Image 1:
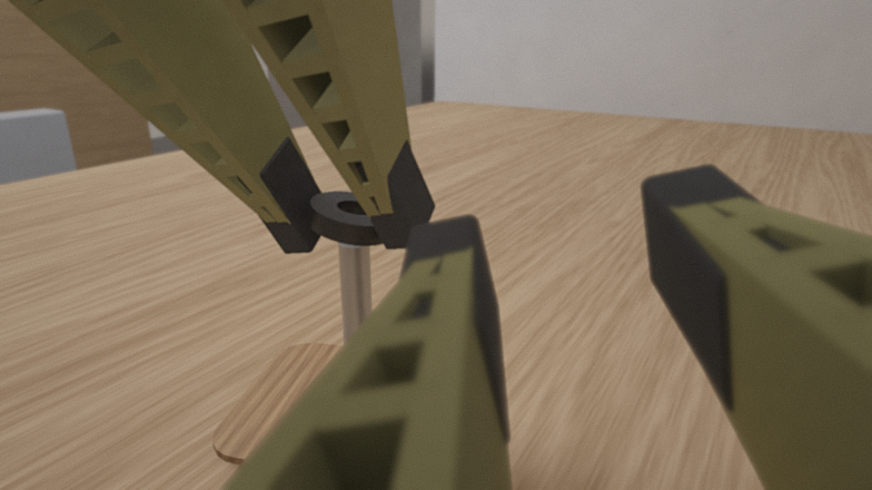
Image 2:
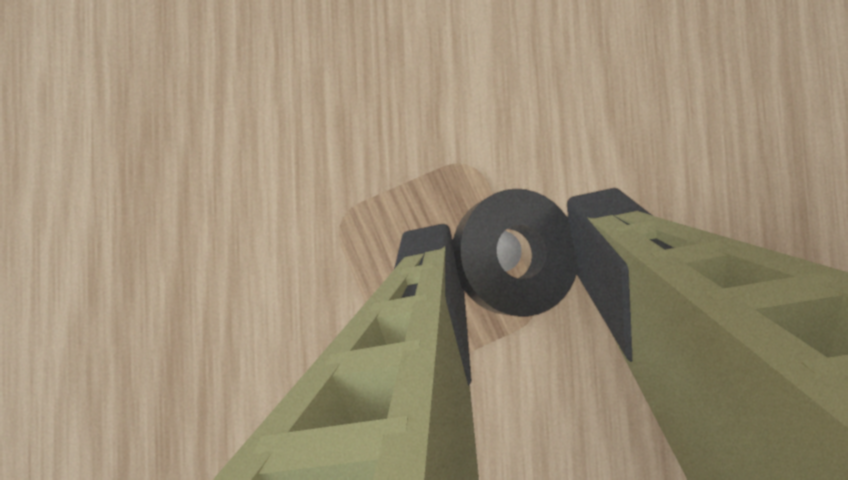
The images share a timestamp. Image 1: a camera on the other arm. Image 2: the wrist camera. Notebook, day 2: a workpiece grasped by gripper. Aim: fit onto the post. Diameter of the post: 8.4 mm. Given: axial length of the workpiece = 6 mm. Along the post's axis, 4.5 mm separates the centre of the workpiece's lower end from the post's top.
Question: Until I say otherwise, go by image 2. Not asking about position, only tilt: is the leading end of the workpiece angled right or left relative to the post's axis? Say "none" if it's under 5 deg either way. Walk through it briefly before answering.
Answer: Leading end at (508, 254)
10 mm back along its center line: (534, 248)
If it were straight, that would be at (523, 252)
The difference has a component of 11.7 px right
At about 5.96 px/mm, that's 11.7 / 5.96 = 2.0 mm
Its back end leans asin(2.0 / 10) = 12° that way, so its leading end points left
So: Left
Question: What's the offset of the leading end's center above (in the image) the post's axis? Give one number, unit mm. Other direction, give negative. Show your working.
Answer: Leading end at (508, 254), post at (501, 251)
Gap along the axis ≈ 4.5 mm
Pushed straight on, it lands at (502, 254)
Its miss has a component of 3.8 px down in the image
Scale that way ≈ 4.96 px/mm
Offset = 3.8 / 4.96 = 0.8 mm
So: -0.8
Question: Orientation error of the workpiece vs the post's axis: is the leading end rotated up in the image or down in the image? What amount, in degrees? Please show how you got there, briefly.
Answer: Leading end at (508, 254)
10 mm back along its center line: (534, 248)
If it were straight, that would be at (523, 252)
The difference has a component of 4.1 px up in the image
At about 6.02 px/mm, that's 4.1 / 6.02 = 0.7 mm
Its back end leans asin(0.7 / 10) = 4° that way, so its leading end points down in the image
So: Down, 4 deg
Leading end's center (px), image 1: (352, 227)
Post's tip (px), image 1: (353, 242)
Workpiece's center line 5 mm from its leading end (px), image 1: (355, 209)
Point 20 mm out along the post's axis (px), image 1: (350, 168)
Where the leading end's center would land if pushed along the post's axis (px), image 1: (352, 243)
